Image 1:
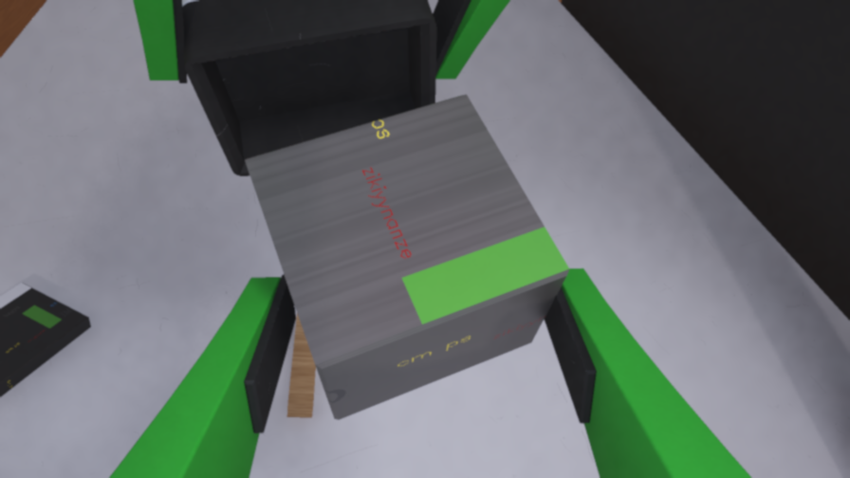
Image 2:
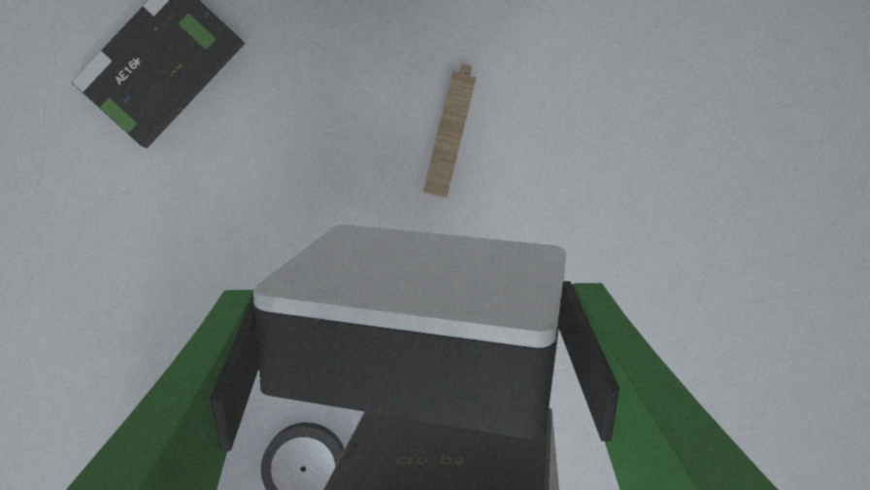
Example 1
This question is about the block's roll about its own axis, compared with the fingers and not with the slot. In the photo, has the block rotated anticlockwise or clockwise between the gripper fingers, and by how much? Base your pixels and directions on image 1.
It has rotated 2° clockwise between the fingers.
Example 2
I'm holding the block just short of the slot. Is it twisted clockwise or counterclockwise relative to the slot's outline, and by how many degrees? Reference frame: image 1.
Clockwise, 2 degrees.
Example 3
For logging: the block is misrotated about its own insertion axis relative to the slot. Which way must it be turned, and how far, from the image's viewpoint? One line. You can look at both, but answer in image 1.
counterclockwise 2 degrees
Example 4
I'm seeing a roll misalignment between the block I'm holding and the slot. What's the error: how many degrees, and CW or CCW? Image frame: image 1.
2° CW
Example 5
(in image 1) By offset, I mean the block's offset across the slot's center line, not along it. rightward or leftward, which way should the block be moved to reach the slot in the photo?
leftward
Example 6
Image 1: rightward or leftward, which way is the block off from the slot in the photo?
rightward
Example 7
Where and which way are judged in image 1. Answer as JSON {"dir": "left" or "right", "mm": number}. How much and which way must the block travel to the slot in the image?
{"dir": "left", "mm": 6}
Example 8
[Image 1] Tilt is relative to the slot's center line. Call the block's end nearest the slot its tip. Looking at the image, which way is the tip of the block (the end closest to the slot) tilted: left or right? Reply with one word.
left
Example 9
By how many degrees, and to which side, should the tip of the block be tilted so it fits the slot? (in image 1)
9° to the right
